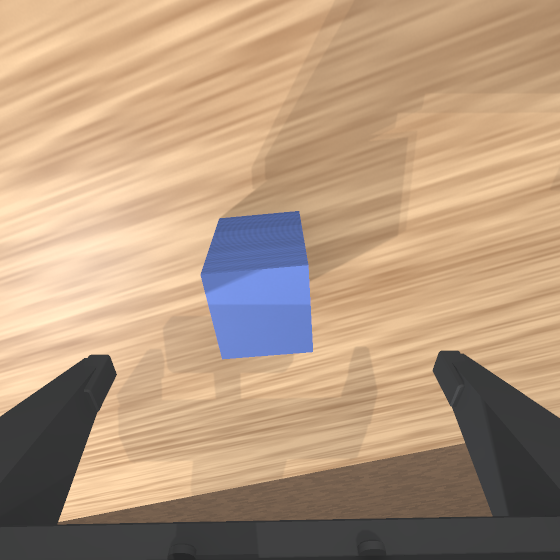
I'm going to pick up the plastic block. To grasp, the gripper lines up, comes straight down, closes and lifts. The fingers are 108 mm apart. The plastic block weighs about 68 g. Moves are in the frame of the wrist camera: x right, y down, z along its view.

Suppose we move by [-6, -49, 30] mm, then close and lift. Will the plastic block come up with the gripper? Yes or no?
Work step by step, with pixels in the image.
Open fingertips: [132, 231] and [388, 229]
Their height above the table: 16 mm
Way in: clear.
The fingers overlap it by 33 mm from their tips.
Width at the pads: 36 mm
Once gripped, the pads press on it head-on.
Weight: about 68 g
Center of mass: [262, 280], 20 mm horizontally from the middle of where it's gripped
The pads can hold that.
Answer: Yes
